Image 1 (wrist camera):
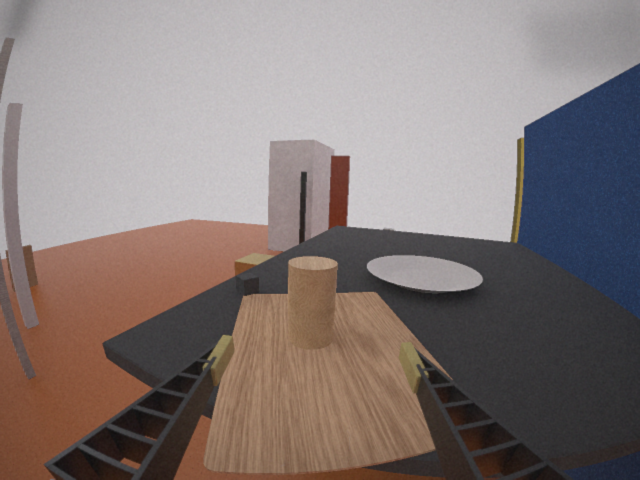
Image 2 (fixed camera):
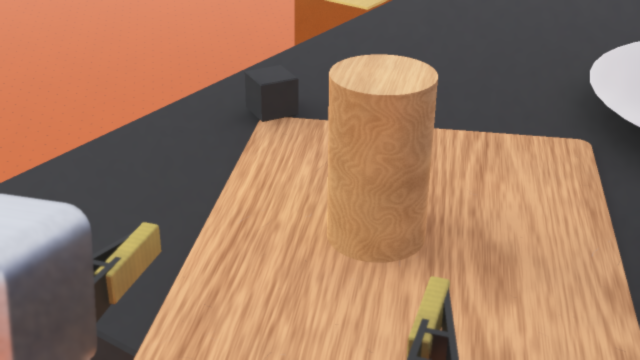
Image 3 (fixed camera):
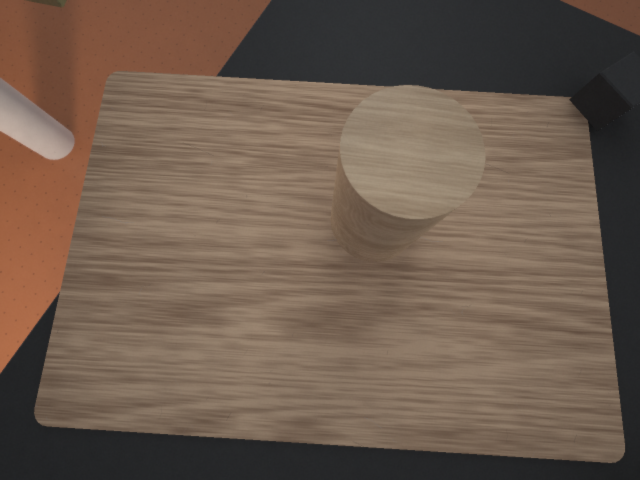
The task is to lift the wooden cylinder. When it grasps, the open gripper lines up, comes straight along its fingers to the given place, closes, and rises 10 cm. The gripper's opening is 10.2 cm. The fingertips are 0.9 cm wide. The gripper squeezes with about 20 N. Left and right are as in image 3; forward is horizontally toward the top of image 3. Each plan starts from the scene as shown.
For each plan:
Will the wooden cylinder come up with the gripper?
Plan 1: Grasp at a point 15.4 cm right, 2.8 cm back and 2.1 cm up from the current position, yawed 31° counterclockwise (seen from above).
No.
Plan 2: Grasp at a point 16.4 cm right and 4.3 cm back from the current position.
Yes.
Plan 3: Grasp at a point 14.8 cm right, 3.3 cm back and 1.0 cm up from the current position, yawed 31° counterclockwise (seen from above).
No.
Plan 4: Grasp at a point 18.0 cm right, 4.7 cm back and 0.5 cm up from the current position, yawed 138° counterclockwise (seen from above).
No.
